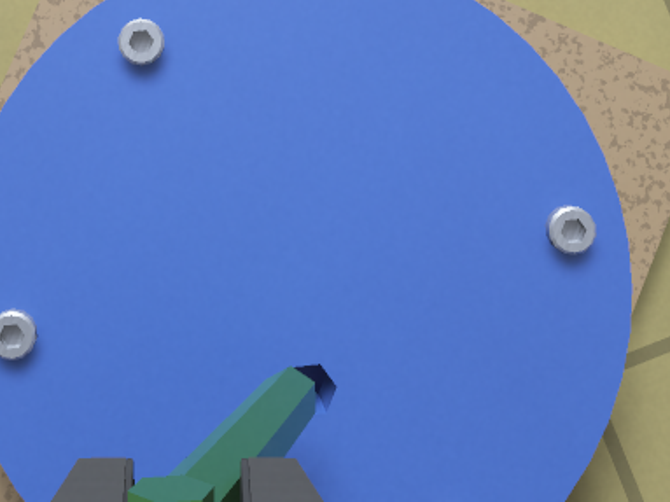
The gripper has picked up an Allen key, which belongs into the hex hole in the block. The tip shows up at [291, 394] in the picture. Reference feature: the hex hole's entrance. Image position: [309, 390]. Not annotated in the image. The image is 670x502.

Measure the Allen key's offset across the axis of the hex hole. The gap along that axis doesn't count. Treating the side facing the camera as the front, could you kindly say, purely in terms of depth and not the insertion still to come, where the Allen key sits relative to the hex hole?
In front of it
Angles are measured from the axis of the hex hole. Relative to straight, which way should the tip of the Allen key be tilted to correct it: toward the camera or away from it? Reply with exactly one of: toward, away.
toward
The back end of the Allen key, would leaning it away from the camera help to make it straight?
Yes
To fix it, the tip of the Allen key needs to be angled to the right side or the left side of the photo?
It needs to be angled to the left side.
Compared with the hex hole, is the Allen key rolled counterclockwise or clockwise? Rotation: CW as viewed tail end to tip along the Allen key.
counterclockwise
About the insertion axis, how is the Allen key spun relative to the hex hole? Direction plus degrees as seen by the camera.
CCW 24°
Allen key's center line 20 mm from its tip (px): [253, 439]
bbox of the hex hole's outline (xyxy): [283, 364, 335, 415]
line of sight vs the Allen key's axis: 17°
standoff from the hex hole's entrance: 12 mm
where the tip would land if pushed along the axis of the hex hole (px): [282, 366]
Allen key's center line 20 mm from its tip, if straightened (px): [310, 457]
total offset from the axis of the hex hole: 5 mm
